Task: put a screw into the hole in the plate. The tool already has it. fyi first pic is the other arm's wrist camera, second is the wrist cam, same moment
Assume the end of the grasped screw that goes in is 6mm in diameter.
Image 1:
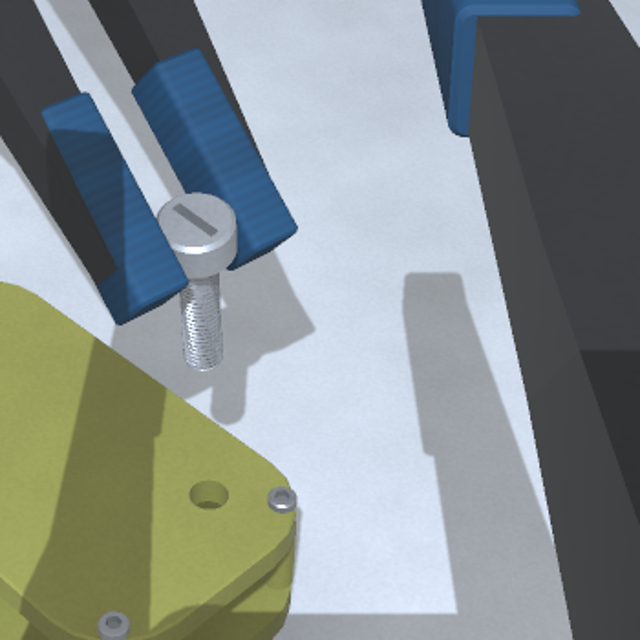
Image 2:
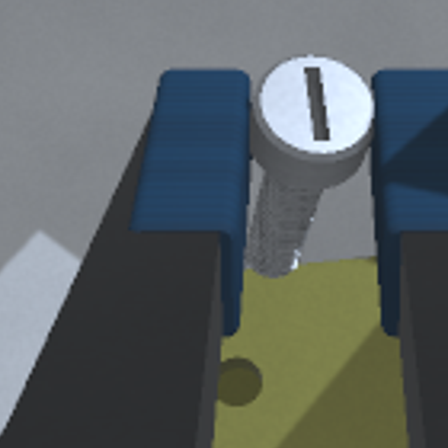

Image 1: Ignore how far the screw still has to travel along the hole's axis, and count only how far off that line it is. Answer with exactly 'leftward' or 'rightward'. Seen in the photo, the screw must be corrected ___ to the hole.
rightward

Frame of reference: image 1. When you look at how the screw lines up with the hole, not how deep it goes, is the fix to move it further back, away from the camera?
Yes

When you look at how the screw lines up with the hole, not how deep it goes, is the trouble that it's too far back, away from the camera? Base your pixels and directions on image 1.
No

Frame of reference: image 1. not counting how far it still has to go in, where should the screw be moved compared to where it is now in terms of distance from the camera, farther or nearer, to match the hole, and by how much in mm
farther, 6 mm

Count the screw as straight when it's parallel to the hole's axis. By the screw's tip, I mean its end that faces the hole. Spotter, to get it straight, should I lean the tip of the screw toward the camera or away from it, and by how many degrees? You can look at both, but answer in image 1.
Toward the camera, 10°

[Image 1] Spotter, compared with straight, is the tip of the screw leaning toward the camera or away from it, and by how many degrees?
Away from the camera, 10°

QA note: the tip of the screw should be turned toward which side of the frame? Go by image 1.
Left

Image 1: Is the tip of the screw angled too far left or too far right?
Too far right

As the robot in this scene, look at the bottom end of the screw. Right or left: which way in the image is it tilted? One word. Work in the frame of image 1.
right
